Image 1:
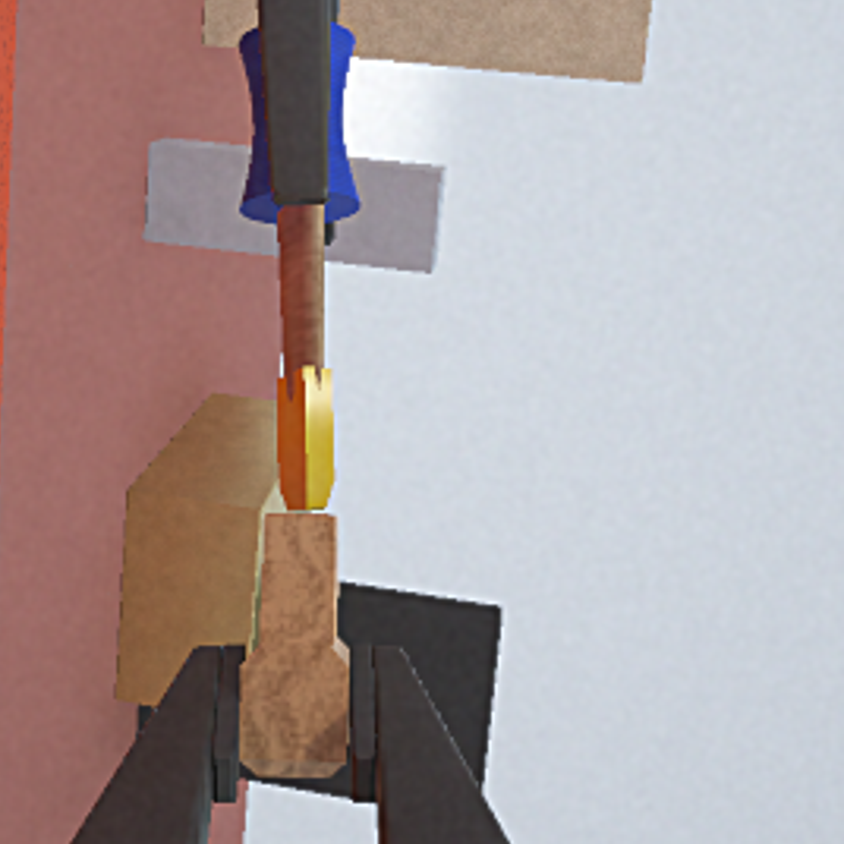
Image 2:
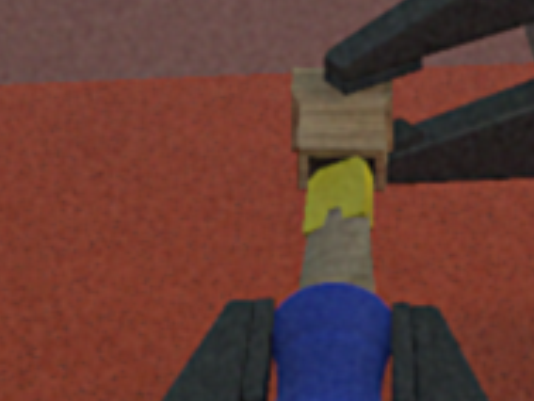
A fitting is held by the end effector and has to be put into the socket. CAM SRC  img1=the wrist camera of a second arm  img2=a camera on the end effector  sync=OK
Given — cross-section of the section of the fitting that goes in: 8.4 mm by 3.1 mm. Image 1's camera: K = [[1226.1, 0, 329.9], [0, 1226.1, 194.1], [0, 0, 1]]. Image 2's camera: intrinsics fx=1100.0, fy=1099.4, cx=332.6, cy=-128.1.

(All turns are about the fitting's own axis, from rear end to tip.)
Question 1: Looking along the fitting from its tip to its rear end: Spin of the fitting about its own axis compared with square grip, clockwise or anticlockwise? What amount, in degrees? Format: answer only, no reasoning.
24 deg clockwise
